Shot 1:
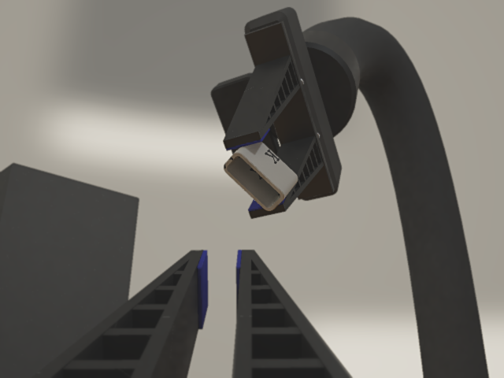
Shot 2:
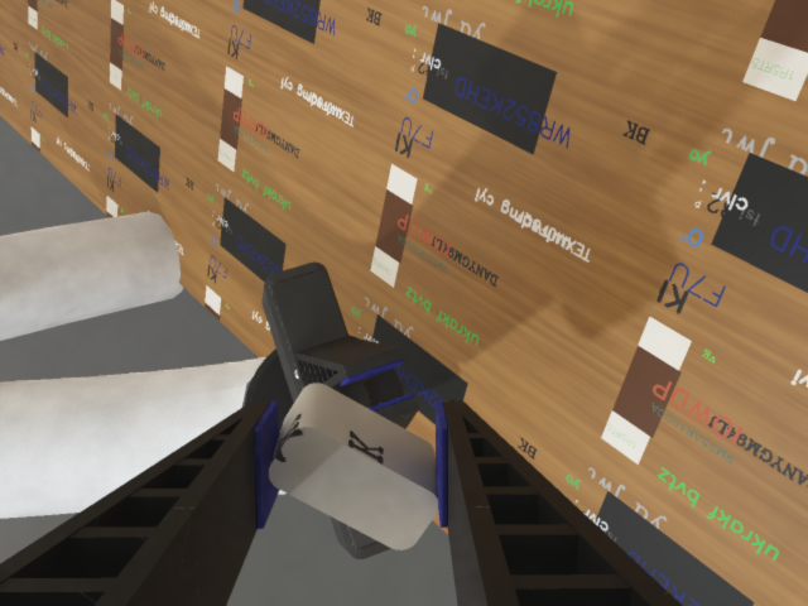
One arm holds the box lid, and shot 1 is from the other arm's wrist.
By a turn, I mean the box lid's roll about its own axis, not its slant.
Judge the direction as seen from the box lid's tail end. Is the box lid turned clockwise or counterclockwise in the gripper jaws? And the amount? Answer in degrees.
32° clockwise
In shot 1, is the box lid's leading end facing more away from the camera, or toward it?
toward
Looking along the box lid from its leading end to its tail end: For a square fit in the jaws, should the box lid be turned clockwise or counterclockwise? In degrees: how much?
32° clockwise
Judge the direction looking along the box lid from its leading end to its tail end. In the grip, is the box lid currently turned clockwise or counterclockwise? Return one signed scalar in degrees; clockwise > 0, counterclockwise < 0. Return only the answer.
-32
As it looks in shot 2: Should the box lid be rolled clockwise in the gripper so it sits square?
no
